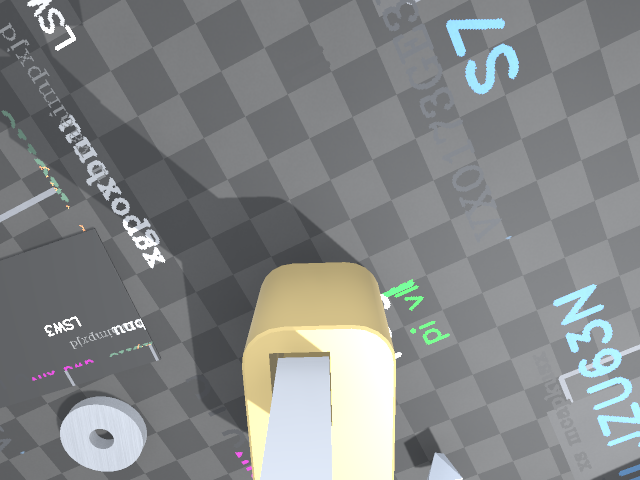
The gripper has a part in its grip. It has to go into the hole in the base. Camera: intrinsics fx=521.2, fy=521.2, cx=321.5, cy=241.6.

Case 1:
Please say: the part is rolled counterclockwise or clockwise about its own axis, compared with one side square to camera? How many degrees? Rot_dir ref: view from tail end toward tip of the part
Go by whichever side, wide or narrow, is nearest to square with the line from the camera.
5° counterclockwise
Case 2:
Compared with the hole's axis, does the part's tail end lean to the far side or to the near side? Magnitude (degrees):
0°
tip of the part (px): (305, 391)
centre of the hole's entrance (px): (301, 390)
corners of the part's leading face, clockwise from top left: (278, 357), (329, 356), (331, 422), (282, 423)
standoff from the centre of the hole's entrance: 0.2 mm
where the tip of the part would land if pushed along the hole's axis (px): (305, 390)
